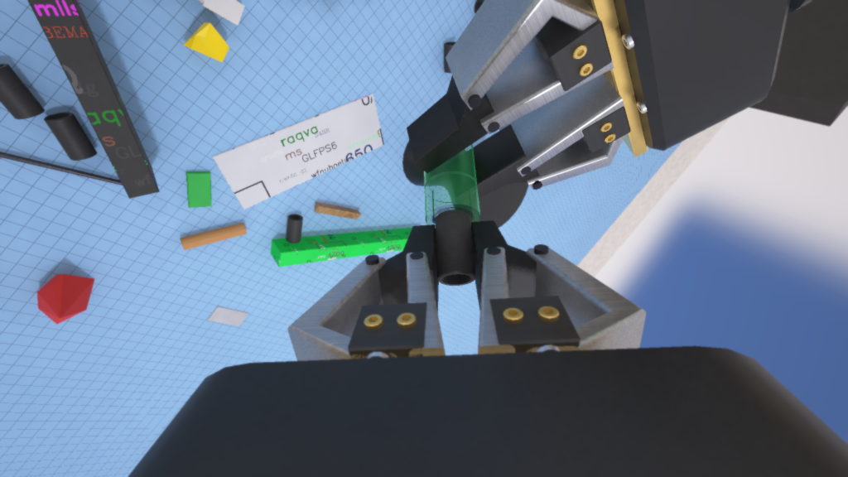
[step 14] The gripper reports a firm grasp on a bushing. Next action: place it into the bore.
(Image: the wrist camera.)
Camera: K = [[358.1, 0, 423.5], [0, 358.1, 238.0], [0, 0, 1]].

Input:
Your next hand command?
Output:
It's lined up and straight, so guide it straight in.

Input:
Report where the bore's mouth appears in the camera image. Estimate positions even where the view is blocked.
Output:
[452, 219]

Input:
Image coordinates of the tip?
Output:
[452, 219]

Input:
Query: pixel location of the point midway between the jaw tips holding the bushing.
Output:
[454, 247]

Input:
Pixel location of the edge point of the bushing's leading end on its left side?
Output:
[435, 220]

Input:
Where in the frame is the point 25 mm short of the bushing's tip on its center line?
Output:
[456, 274]

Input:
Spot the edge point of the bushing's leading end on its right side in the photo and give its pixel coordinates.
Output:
[470, 218]

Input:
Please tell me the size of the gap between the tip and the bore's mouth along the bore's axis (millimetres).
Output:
0 mm

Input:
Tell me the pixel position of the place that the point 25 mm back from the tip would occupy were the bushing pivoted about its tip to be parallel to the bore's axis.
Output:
[456, 274]

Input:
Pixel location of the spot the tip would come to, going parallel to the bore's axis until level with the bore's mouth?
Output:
[452, 219]
